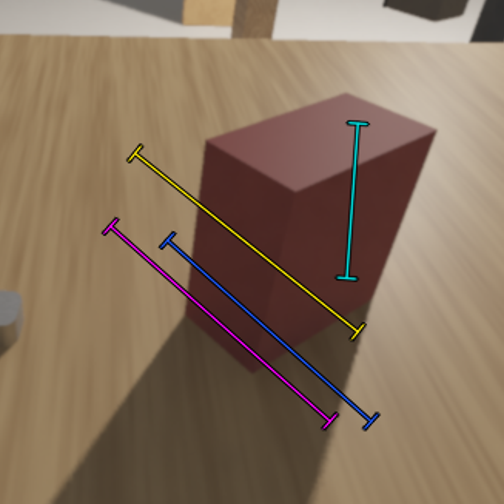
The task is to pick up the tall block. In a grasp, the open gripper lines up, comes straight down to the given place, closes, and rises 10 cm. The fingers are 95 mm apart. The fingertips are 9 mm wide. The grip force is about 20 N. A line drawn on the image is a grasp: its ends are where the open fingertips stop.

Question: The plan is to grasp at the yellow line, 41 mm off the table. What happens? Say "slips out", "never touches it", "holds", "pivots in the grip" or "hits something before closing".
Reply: holds
